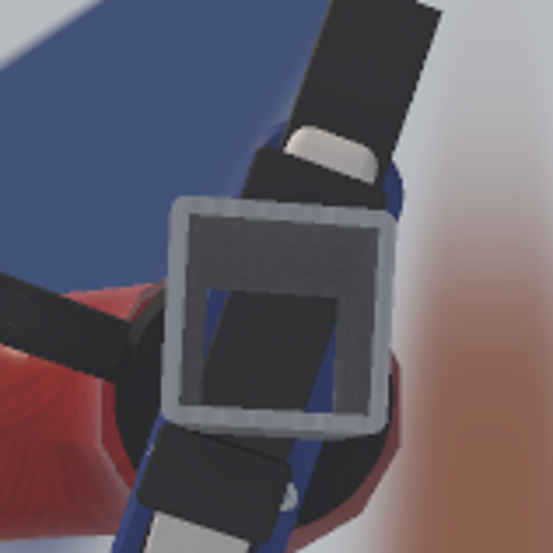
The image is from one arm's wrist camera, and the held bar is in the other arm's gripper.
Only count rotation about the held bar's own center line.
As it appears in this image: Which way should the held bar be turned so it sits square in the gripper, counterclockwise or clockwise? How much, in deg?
16 degrees clockwise

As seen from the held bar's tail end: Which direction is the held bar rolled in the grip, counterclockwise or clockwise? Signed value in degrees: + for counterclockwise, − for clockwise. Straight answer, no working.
-16

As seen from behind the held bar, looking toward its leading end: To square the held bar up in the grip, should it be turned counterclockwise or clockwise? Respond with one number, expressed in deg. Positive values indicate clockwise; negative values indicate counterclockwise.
-16

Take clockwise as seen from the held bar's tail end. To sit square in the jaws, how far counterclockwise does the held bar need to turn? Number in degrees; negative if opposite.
16
